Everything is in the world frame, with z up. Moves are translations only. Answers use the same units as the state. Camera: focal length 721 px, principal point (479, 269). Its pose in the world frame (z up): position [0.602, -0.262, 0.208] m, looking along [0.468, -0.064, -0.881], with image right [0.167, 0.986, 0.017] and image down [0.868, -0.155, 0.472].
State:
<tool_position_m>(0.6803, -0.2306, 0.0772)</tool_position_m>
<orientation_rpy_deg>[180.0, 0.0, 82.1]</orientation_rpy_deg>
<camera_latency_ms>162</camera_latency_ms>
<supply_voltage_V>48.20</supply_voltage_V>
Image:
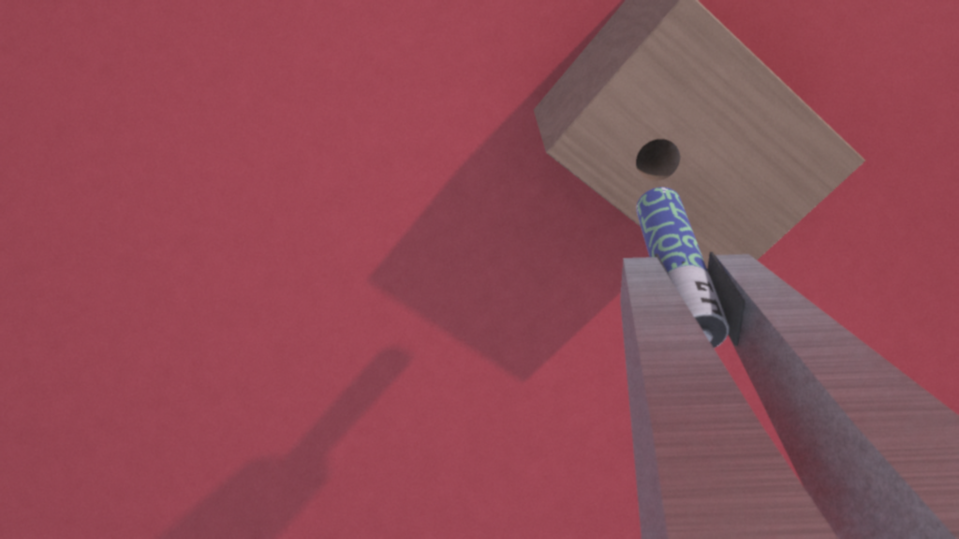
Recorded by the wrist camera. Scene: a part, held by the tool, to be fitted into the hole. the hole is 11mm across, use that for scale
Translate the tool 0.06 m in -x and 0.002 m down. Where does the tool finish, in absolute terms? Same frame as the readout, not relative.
(0.6203, -0.2306, 0.0752)
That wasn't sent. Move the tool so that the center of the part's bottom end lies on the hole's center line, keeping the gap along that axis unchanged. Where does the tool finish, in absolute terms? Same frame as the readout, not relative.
(0.6740, -0.2274, 0.0772)
